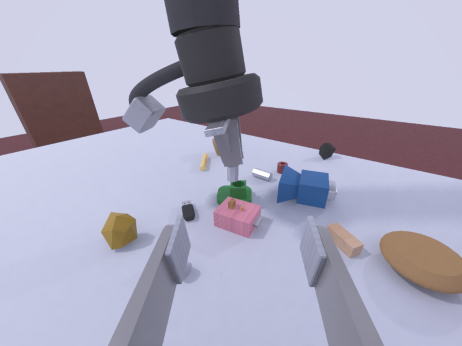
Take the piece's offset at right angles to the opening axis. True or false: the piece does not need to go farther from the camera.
False
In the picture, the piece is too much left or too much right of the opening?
Too much left
